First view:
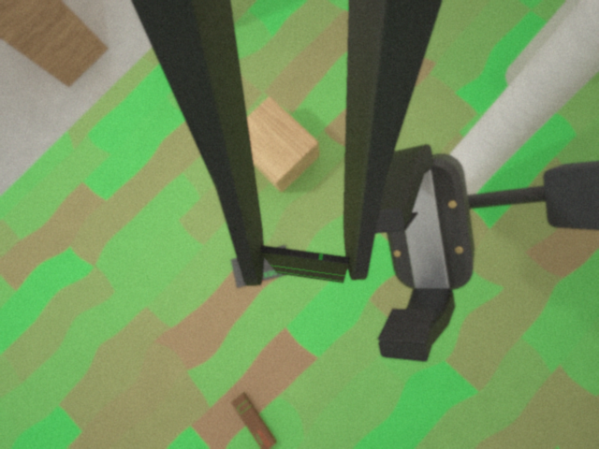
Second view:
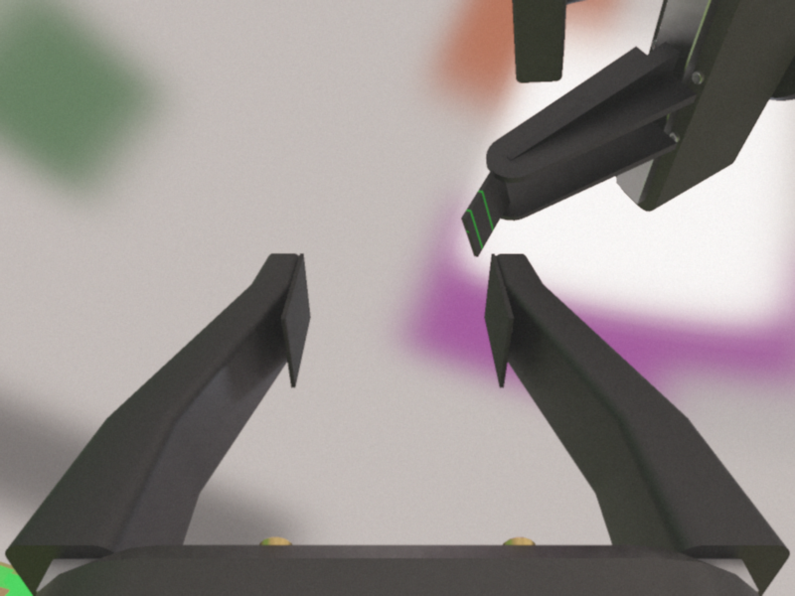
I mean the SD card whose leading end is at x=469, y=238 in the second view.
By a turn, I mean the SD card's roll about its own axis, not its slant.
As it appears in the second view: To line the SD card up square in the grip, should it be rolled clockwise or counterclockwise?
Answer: Clockwise

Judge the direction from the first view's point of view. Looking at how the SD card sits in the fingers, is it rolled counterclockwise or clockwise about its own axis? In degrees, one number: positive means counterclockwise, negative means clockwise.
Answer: -12

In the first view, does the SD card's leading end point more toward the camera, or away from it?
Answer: Away

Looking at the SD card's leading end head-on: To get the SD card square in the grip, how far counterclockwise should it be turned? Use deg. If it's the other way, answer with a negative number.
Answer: -12

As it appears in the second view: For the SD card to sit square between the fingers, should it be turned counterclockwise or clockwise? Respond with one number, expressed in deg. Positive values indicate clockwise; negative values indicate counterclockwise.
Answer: 12
